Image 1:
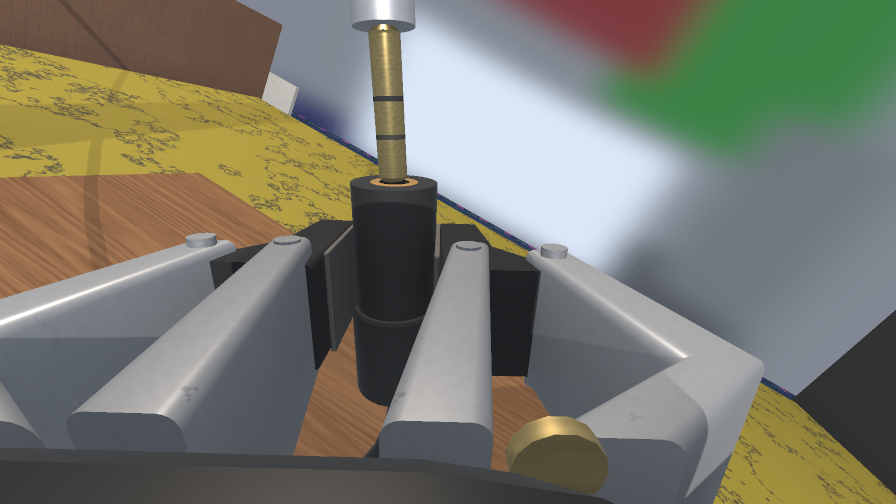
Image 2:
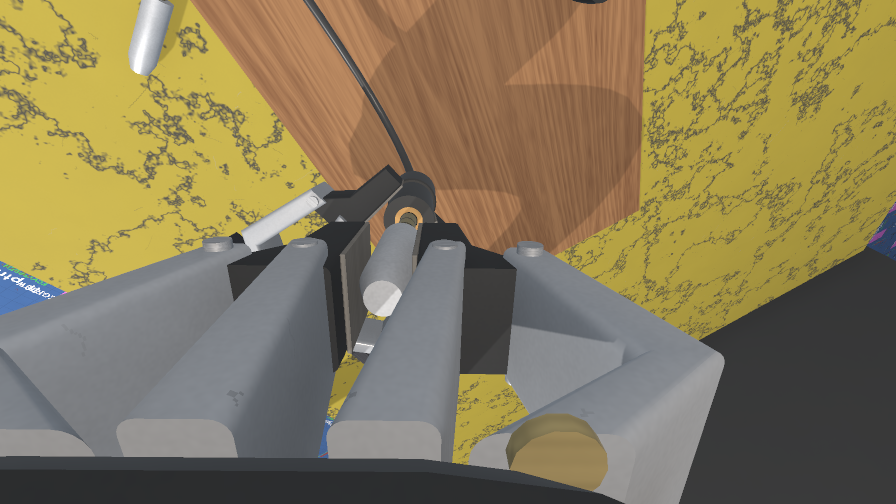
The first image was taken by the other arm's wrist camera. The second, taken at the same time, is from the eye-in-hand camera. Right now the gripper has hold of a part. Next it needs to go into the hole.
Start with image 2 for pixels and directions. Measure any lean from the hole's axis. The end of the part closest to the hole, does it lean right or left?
It leans right.
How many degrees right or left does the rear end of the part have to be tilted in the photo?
2° right.
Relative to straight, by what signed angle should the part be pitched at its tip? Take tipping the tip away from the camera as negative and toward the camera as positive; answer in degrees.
+2°
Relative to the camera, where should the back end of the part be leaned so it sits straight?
Away from the camera
